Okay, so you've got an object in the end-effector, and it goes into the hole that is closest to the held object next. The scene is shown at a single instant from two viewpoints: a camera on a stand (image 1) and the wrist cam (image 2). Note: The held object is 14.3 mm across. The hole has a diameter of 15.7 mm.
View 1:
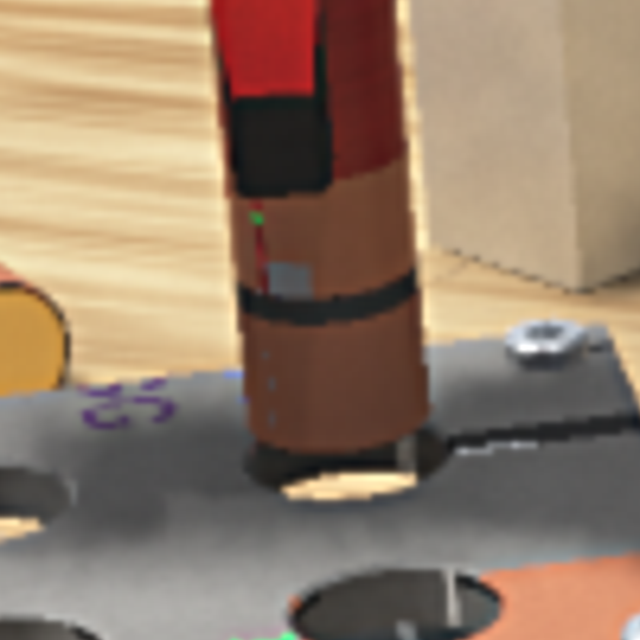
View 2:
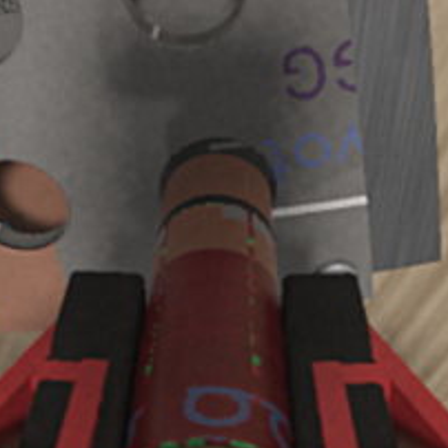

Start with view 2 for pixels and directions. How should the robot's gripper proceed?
It's lined up and straight, so guide it straight in.
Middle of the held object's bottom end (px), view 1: (339, 420)
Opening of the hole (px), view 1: (347, 454)
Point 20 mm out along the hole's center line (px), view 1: (325, 214)
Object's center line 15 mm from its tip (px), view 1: (323, 240)
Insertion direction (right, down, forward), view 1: [0.09, 0.93, 0.34]
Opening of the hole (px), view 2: (217, 189)
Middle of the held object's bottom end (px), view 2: (217, 198)
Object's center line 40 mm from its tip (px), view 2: (210, 412)
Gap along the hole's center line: 3 mm
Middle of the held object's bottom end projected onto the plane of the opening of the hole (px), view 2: (217, 187)
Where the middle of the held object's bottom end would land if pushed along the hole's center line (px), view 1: (342, 454)
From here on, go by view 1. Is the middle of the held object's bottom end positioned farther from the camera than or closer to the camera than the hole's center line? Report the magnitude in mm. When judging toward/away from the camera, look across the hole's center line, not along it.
0 mm
